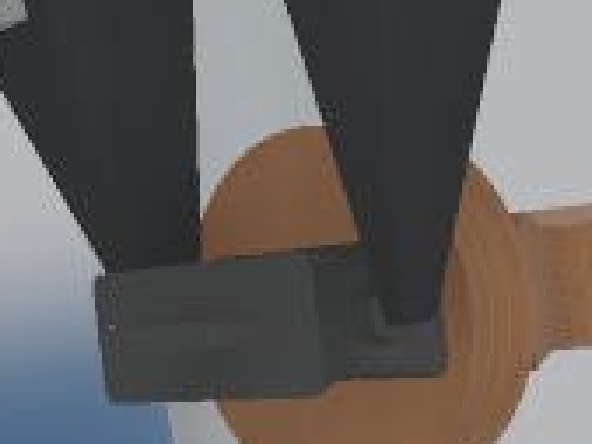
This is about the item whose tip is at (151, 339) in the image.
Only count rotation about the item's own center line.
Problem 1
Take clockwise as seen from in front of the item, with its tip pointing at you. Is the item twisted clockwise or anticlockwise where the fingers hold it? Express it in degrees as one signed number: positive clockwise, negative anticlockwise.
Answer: 5

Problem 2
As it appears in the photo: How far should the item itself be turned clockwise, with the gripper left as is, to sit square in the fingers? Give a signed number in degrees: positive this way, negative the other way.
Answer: -5
